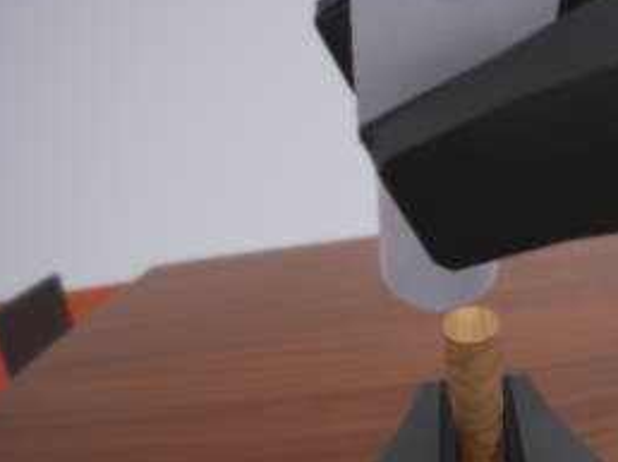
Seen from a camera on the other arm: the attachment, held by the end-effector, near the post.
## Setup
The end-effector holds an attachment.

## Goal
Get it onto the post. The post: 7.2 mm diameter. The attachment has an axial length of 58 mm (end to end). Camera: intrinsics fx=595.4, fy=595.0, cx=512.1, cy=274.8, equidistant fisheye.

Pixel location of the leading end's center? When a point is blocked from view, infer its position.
(438, 266)

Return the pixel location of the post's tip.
(470, 324)

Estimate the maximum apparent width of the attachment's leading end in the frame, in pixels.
114 px

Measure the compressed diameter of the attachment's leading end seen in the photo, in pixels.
85 px

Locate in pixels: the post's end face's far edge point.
(468, 306)

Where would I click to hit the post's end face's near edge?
(472, 342)

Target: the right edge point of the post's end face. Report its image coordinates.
(499, 321)

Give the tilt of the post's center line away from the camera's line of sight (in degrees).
52 deg

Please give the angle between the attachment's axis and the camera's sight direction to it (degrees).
41 deg

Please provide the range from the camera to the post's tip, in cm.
7.5 cm

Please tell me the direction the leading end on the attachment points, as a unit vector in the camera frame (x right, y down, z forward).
[-0.11, 0.65, 0.75]

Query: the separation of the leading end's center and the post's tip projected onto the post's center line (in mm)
13.0 mm

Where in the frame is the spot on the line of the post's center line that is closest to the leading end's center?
(463, 233)

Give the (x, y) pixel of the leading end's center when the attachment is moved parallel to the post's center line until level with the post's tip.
(449, 361)

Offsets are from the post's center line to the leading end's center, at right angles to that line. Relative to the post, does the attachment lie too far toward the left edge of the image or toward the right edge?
It lies too far toward the left edge.

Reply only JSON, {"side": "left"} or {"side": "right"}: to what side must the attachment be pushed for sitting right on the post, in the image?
{"side": "right"}

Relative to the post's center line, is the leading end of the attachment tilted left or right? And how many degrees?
left, 5 deg

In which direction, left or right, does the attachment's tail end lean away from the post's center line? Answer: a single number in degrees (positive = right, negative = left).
5

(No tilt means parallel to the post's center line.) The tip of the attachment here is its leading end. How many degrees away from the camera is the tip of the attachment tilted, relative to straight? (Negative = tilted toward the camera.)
16°

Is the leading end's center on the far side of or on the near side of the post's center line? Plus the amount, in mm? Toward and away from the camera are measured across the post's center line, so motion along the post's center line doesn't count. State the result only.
near side, 6.6 mm

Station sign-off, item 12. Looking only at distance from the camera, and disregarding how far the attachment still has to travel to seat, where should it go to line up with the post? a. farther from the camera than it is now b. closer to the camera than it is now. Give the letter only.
a
